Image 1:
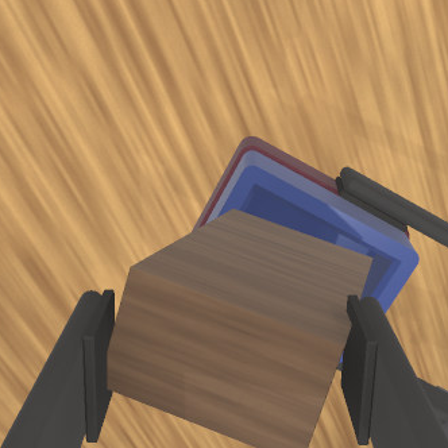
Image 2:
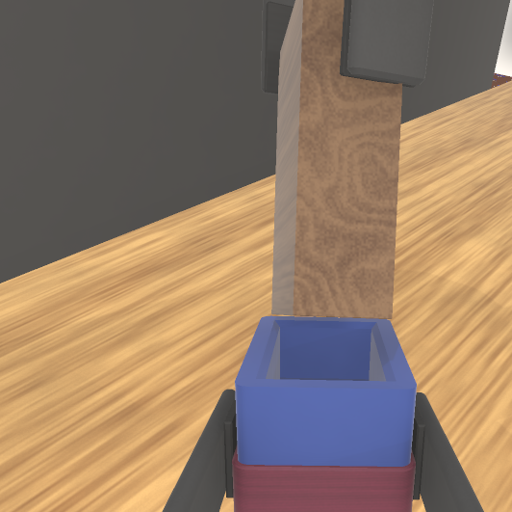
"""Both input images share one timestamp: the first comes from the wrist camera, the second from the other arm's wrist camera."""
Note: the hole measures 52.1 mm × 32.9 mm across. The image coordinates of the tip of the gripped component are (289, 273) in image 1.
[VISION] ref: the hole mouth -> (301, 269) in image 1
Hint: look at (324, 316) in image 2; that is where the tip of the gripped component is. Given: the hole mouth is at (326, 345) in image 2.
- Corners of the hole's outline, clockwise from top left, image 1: (256, 191), (393, 264), (343, 342), (209, 275)
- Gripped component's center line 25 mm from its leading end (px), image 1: (274, 292)
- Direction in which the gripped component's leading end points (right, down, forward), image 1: [0.19, -0.20, 0.96]
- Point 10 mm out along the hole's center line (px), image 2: (326, 314)
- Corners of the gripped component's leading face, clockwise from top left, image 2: (271, 314), (348, 317), (392, 319), (292, 315)
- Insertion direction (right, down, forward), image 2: [-0.03, 0.95, 0.32]
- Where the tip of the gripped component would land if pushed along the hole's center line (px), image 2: (324, 340)
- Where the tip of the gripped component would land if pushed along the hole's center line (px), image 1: (287, 264)

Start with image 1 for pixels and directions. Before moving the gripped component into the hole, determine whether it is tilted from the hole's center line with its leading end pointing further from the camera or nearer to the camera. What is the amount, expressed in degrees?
Further, 10°

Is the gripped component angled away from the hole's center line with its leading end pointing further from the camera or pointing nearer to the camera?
Further

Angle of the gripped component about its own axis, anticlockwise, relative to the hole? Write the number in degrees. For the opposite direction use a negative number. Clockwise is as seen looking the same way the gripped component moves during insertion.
+12

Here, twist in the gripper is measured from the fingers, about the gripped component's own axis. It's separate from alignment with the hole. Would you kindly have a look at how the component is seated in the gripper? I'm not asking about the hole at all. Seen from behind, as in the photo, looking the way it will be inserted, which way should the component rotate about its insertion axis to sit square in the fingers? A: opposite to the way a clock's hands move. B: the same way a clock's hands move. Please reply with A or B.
A

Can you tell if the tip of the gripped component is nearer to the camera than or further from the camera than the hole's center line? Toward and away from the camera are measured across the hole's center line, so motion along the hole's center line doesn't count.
Nearer

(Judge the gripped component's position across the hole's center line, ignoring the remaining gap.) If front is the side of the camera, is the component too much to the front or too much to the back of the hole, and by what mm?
Too much to the front, 3 mm.

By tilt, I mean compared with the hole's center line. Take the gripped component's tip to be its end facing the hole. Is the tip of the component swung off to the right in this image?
Yes.

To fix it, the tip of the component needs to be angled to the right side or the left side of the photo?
It needs to be angled to the left side.

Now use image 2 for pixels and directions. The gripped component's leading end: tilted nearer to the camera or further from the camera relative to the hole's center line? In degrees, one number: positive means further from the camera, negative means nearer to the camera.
-15

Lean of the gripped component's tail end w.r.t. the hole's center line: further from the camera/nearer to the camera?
Further
